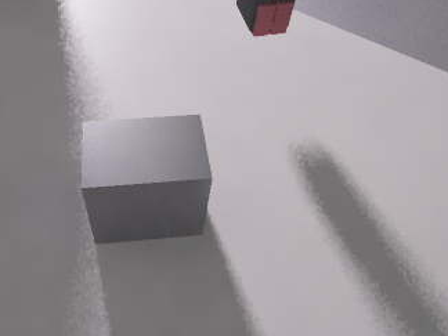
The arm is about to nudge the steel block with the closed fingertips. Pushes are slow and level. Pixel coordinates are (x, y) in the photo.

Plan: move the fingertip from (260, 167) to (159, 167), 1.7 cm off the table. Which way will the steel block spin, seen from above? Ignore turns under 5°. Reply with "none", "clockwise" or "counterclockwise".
counterclockwise
